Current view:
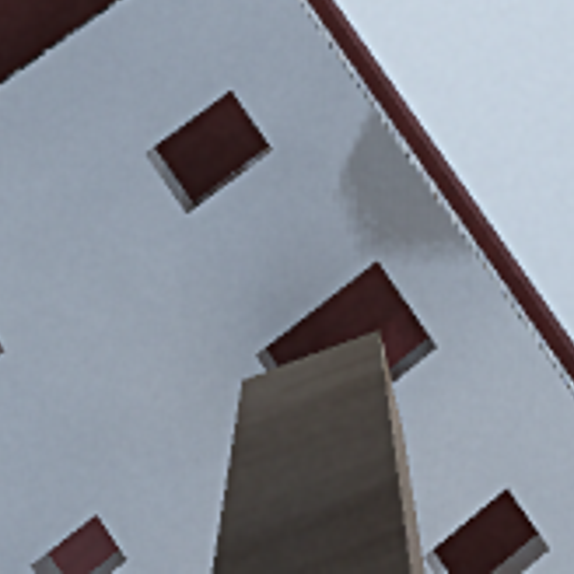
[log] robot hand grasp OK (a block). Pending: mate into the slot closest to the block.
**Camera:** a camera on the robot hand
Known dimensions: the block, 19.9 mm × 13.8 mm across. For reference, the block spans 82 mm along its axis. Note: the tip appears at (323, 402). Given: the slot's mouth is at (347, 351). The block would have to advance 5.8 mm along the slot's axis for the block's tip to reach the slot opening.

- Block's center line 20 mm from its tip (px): (323, 489)
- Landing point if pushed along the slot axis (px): (325, 379)

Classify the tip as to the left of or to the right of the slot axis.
Left

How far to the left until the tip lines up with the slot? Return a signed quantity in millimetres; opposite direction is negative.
-2.9

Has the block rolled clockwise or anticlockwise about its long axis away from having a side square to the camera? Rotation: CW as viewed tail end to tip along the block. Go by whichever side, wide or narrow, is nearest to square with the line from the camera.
Anticlockwise

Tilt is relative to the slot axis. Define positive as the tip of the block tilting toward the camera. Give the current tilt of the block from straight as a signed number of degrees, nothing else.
-4

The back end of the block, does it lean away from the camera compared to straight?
No

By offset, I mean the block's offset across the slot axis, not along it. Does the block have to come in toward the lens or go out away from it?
in

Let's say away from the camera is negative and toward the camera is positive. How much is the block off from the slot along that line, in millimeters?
-4.0 mm

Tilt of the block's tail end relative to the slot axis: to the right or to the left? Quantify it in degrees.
3° right

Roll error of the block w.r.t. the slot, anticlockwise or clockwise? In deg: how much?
21° clockwise

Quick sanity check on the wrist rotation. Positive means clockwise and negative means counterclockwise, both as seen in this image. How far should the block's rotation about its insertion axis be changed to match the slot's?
-21°
